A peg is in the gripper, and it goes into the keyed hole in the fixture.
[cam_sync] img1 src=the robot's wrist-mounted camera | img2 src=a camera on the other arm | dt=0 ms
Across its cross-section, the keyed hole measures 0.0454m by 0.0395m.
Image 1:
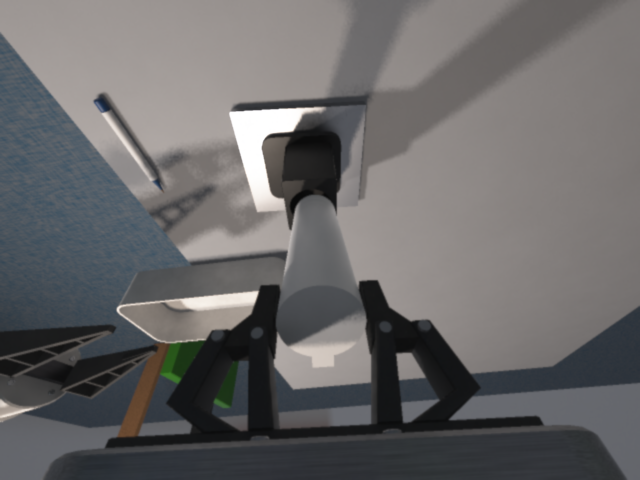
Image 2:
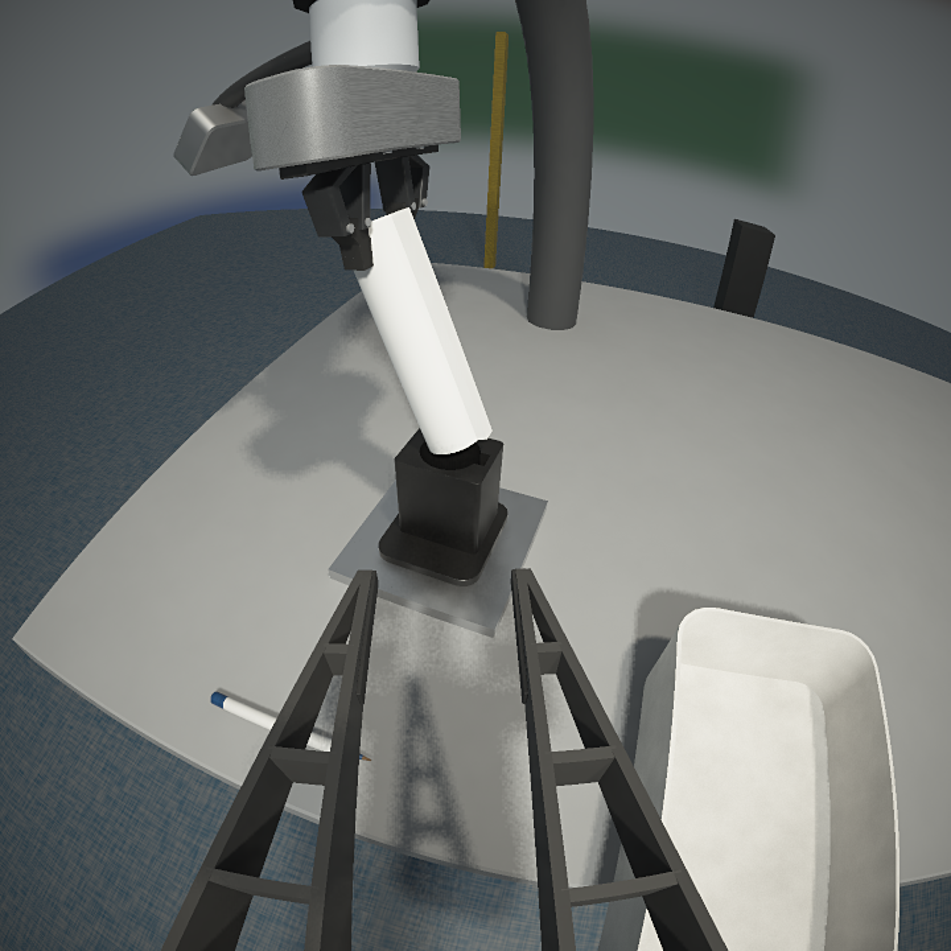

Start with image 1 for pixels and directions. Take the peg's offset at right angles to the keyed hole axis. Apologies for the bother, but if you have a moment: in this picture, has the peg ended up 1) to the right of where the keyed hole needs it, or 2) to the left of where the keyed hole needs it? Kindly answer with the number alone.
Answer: 1

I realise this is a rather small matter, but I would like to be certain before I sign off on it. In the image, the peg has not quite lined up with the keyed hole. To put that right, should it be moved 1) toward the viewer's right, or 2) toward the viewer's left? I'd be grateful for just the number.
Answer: 2

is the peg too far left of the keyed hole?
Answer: no

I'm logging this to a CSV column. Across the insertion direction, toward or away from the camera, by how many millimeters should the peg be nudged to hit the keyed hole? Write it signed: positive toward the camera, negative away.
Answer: 2.5

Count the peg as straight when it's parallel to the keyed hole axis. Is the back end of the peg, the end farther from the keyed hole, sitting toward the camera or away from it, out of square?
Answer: Toward the camera

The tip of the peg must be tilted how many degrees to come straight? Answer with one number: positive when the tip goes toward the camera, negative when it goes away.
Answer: +23°

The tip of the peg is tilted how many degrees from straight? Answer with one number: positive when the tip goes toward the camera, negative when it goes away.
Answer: -23°
